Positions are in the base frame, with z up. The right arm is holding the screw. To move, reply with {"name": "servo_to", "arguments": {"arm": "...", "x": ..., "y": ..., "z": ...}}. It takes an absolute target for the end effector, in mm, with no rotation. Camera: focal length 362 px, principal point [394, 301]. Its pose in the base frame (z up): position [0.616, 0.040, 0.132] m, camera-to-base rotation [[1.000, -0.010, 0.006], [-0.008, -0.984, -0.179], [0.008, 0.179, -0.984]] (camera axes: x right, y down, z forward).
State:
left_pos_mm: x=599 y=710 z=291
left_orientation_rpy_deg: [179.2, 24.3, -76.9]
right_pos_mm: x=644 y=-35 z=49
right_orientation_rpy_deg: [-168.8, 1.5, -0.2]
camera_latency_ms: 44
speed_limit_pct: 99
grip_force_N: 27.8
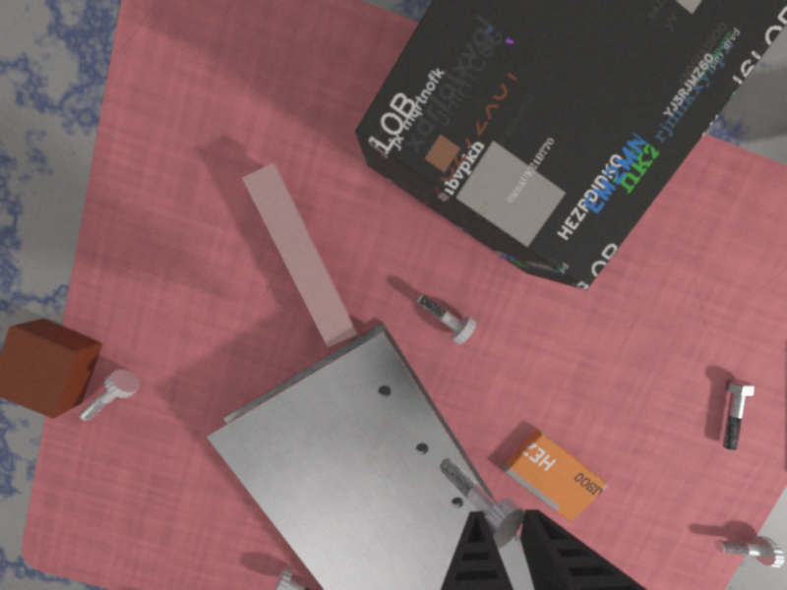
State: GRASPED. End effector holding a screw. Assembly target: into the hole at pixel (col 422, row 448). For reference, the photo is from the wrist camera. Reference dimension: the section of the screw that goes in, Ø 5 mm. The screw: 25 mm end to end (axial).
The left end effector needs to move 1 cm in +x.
{"name": "servo_to", "arguments": {"arm": "left", "x": 609, "y": 710, "z": 291}}
